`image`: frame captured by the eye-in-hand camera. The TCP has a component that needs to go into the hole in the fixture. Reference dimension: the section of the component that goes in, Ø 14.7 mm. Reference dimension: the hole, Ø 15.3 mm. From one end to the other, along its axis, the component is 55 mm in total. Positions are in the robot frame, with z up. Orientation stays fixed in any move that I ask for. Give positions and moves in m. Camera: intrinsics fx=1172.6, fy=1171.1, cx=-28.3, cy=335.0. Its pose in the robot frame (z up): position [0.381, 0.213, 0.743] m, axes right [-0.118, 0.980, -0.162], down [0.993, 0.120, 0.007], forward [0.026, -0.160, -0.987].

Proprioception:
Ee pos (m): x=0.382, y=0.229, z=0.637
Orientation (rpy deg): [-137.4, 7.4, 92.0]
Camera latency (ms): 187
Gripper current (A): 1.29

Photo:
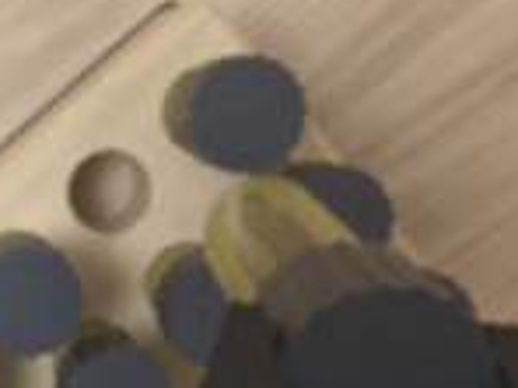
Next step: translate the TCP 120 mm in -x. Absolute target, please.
x=0.262, y=0.229, z=0.637
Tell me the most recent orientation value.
[-137.4, 7.4, 92.0]
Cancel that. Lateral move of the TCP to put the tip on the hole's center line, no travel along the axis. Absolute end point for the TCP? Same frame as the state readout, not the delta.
x=0.384, y=0.219, z=0.639
